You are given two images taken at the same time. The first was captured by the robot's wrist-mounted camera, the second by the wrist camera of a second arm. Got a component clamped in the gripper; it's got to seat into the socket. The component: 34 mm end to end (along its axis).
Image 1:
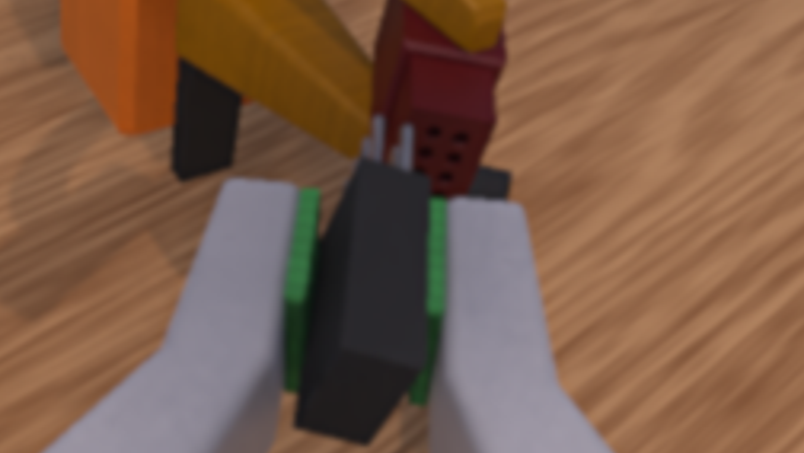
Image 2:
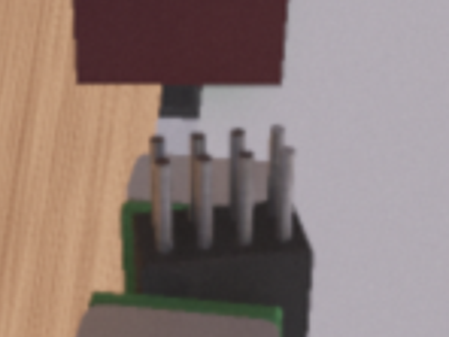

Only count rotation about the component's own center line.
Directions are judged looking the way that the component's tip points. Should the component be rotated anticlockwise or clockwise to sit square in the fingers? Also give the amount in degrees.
17° anticlockwise
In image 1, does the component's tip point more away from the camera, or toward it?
away
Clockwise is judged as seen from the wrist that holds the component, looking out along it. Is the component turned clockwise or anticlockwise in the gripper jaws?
clockwise
